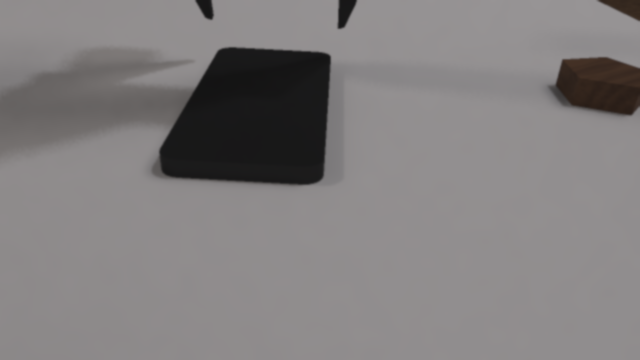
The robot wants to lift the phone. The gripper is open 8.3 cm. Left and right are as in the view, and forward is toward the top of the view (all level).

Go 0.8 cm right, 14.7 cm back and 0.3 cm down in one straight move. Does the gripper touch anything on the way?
No
